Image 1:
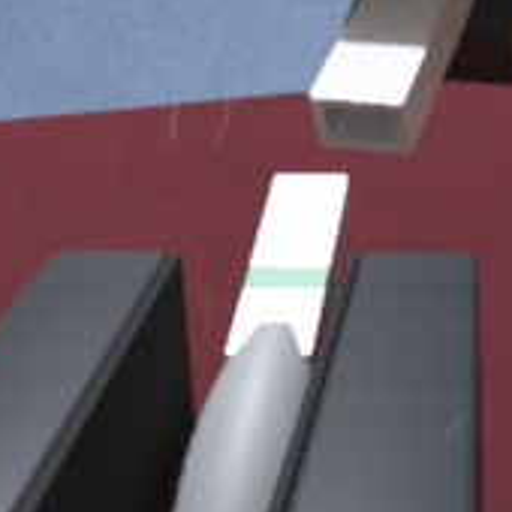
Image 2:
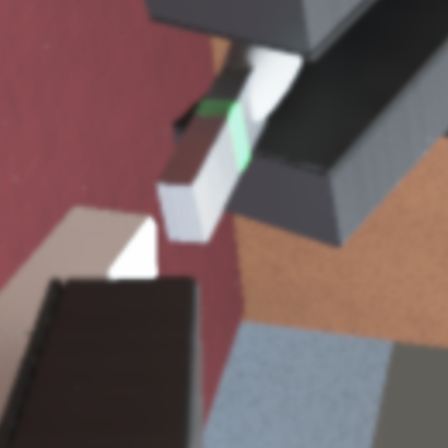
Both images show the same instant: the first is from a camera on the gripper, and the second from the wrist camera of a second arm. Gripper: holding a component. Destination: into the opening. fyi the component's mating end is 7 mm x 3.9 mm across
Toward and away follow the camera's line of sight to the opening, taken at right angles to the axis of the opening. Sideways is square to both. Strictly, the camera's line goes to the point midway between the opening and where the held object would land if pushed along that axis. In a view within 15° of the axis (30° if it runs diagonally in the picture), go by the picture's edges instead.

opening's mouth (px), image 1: (360, 125)
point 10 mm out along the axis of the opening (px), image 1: (327, 196)
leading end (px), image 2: (181, 213)
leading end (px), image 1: (314, 187)
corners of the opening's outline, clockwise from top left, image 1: (321, 106), (392, 112), (399, 145), (330, 138)
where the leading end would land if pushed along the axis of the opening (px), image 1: (351, 111)
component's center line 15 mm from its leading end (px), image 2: (229, 120)
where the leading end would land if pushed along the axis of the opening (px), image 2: (137, 274)
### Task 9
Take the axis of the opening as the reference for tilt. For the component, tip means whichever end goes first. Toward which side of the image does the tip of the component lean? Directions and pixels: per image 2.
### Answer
Right
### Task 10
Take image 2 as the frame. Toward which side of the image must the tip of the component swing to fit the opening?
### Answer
Left
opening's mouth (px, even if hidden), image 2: (115, 264)
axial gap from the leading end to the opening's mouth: 10.9 mm
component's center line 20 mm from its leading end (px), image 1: (271, 366)
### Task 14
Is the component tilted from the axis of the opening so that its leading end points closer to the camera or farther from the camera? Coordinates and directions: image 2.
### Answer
farther
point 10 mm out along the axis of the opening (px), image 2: (157, 209)
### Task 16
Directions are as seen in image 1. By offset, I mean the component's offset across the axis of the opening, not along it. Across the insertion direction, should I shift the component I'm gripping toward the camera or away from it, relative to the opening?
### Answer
I should shift it away from the camera.
